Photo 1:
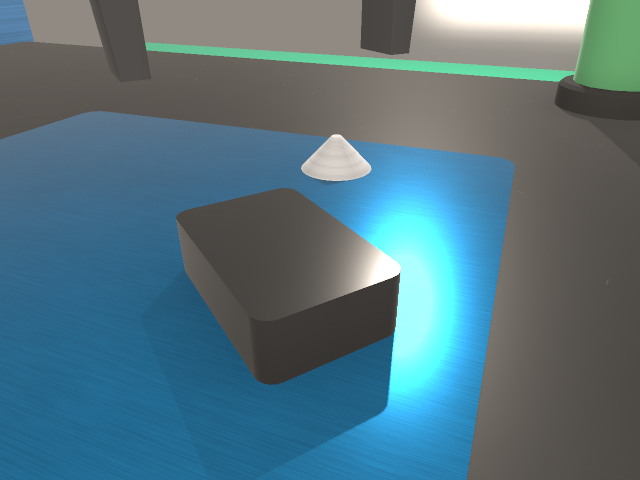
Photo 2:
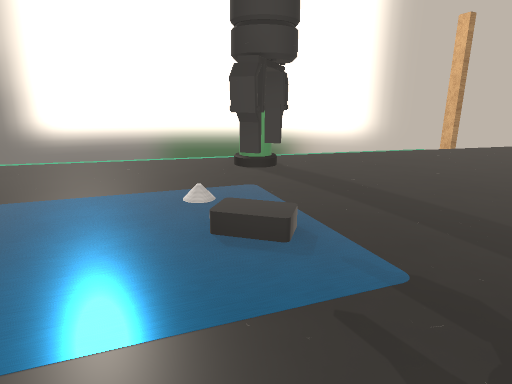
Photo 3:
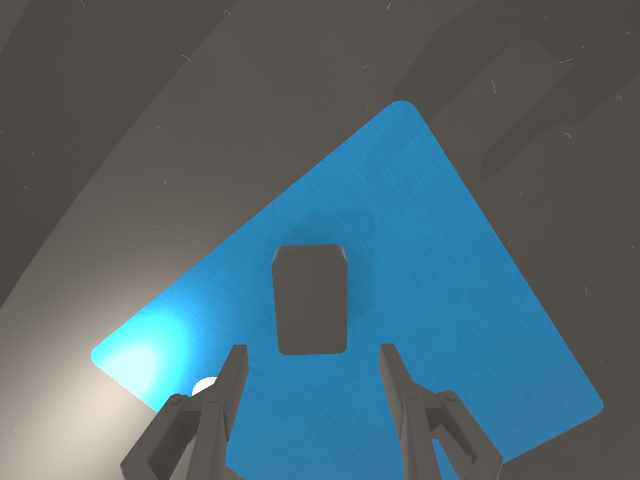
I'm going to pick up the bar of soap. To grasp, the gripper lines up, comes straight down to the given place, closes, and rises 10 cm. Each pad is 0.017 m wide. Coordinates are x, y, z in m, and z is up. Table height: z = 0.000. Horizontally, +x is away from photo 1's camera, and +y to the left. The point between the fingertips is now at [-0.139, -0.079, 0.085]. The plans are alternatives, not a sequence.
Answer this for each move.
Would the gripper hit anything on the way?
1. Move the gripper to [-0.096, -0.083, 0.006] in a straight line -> Yes
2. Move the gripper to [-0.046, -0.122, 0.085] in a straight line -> No
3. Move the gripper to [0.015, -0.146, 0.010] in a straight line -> Yes
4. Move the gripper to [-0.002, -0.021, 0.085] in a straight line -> No
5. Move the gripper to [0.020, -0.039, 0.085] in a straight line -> No
